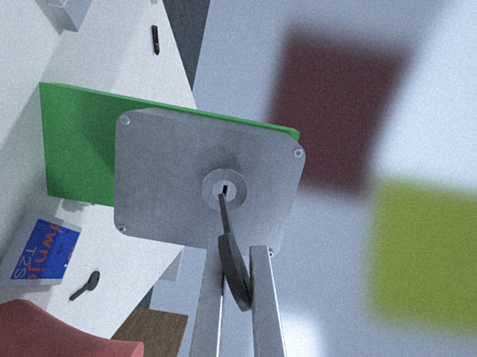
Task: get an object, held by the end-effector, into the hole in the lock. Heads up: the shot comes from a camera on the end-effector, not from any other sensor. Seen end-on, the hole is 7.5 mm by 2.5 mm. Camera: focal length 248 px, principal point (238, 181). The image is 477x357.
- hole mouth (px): (224, 191)
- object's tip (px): (222, 196)
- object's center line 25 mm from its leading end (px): (229, 232)
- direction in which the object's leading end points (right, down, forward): [-0.15, -0.45, 0.88]
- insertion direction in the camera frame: [0.02, -0.33, 0.94]
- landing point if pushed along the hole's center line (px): (226, 176)

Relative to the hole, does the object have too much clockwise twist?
No.

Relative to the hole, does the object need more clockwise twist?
Yes.

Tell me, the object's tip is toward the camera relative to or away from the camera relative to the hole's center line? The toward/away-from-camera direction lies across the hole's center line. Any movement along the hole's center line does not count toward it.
toward

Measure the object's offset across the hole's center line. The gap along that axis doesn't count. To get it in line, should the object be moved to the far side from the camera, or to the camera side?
To the far side from the camera, 9 mm.

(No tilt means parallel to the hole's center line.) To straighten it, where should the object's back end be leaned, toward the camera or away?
It should be leaned toward the camera.

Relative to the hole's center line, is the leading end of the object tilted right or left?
left

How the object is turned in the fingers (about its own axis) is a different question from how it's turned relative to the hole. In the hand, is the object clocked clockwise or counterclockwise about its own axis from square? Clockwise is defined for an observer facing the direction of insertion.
counterclockwise
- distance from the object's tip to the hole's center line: 0.9 cm
